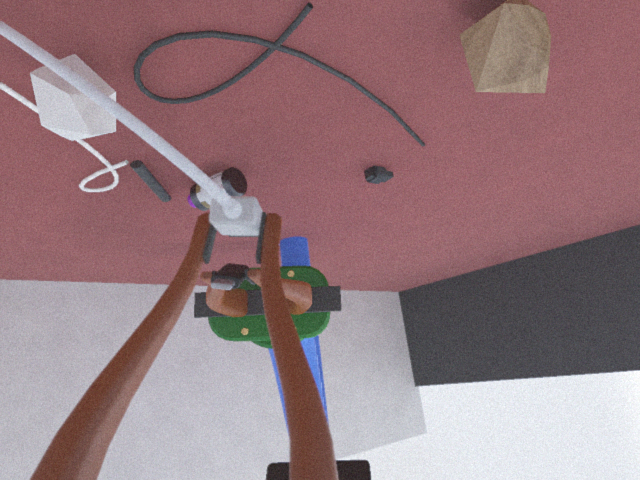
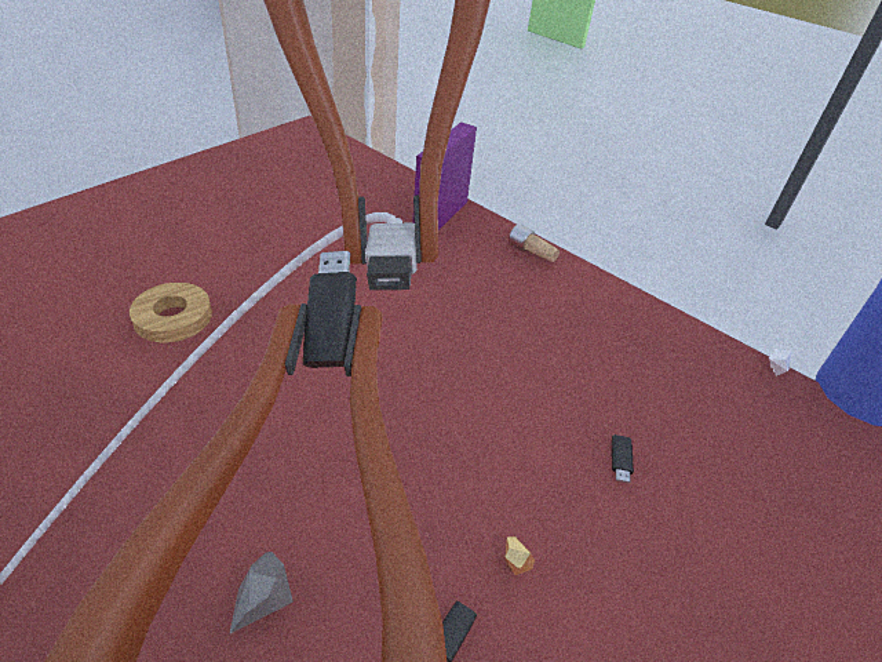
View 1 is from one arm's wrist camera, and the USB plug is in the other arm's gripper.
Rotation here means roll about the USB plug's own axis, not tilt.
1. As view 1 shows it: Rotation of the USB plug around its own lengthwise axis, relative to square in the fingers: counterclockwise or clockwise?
Clockwise
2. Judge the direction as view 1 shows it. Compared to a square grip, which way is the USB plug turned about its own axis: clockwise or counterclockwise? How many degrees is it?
Clockwise, 9.0°
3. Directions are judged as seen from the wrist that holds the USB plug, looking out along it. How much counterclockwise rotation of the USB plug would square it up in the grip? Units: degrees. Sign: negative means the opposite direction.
-9.0
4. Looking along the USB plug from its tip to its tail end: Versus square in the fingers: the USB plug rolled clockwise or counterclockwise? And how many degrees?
Clockwise, 9.0°
